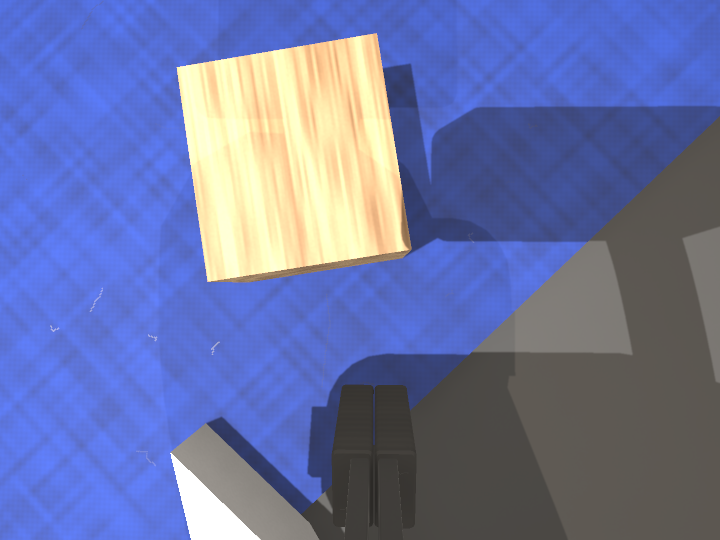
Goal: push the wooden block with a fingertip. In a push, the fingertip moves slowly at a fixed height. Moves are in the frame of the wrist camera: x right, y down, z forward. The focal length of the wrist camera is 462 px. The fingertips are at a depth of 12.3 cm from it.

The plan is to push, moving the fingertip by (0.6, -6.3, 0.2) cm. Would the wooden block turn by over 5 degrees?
Yes.

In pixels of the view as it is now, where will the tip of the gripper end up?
(394, 182)

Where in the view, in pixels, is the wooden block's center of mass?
(304, 175)
